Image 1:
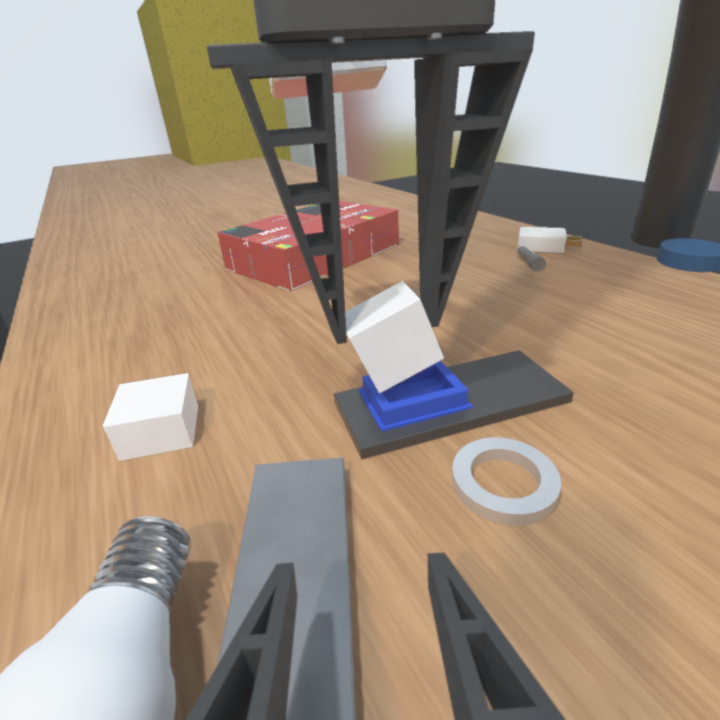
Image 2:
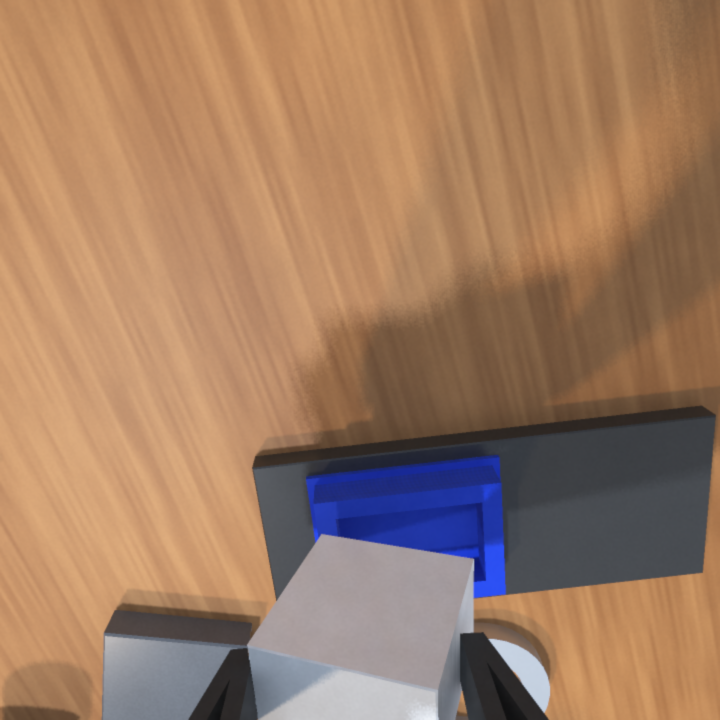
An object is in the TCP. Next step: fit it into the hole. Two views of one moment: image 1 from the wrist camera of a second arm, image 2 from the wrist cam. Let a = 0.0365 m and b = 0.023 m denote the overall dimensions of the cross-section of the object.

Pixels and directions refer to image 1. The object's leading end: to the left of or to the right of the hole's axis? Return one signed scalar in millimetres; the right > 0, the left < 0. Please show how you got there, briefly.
Leading end at [404, 364], hole at [413, 383]
Gap along the axis ≈ 13.2 mm
Pushed straight in, it lands at [404, 385]
Its miss has a component of 9.3 px to the left
Scale that way ≈ 1.88 px/mm
Offset = 9.3 / 1.88 = 4.9 mm
So: -4.9
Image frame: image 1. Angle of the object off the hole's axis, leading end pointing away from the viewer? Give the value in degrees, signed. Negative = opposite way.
9
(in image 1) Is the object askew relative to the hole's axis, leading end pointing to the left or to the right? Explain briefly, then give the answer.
Leading end at [404, 364]
30 mm back along its center line: [382, 319]
If it were straight, that would be at [403, 311]
The difference has a component of 21.0 px to the left
At about 2.07 px/mm, that's 21.0 / 2.07 = 10.1 mm
Its tail end leans asin(10.1 / 30) = 20° that way, so its leading end points to the right
So: right
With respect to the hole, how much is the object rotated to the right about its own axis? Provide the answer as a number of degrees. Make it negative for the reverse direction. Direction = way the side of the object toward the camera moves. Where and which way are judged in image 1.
-3
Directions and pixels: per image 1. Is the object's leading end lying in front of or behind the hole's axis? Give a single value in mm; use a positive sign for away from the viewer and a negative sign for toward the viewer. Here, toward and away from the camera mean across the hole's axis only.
-2.1
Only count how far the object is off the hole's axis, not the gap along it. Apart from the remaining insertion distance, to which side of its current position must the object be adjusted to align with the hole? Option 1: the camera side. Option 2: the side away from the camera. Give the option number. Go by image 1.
2
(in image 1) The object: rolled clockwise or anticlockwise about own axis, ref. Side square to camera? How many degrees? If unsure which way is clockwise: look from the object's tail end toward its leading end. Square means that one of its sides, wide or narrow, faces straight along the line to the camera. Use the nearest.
5 degrees anticlockwise
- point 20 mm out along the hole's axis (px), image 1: [413, 350]
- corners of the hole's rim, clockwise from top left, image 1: [373, 379], [435, 364], [455, 387], [389, 403]
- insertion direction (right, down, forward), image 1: [0.05, 0.85, 0.52]
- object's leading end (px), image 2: [396, 586]
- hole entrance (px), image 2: [412, 550]
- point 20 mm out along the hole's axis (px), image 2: [423, 603]
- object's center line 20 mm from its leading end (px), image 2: [370, 647]
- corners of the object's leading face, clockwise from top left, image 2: [322, 533], [474, 558], [473, 640], [328, 610]
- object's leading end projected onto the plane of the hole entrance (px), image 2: [391, 552]
